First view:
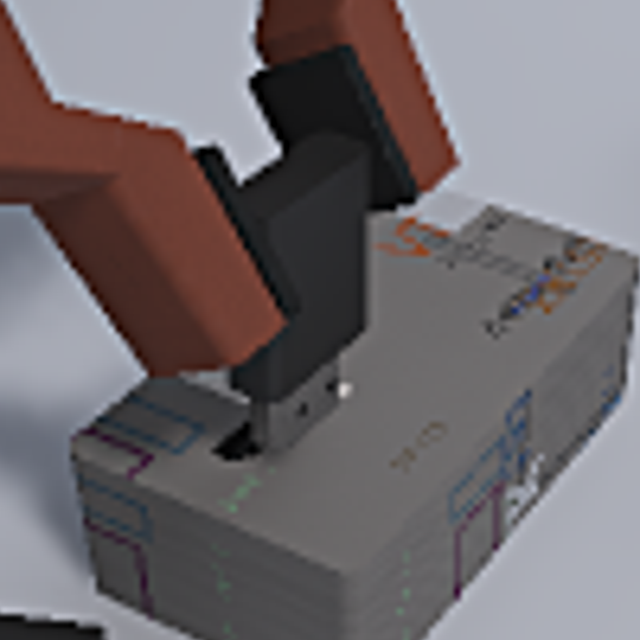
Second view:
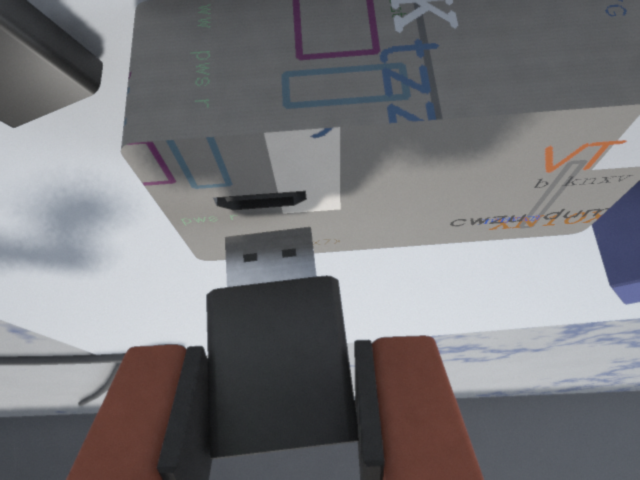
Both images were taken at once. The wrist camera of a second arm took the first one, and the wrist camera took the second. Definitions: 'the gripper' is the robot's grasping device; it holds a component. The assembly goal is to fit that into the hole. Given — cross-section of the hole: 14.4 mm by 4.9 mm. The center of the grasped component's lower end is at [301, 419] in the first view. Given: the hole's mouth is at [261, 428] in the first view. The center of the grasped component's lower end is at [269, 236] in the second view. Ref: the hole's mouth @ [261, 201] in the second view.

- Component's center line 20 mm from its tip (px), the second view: [279, 357]
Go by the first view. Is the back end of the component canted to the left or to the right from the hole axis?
Right
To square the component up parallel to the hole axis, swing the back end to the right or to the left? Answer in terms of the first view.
Left
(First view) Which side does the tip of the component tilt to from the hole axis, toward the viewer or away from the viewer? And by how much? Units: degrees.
2 degrees toward
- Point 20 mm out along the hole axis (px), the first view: [250, 292]
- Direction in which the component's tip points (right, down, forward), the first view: [-0.07, 0.75, 0.66]
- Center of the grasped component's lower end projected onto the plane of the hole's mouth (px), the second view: [269, 217]
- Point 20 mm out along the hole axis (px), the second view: [264, 326]
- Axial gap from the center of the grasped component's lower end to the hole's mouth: 3.5 mm
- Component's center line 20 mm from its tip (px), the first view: [298, 276]
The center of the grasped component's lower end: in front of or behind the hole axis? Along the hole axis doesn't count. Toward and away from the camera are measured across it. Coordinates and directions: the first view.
In front
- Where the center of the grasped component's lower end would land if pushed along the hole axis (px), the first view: [303, 442]
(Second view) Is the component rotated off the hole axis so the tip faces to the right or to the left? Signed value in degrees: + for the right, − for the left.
-3
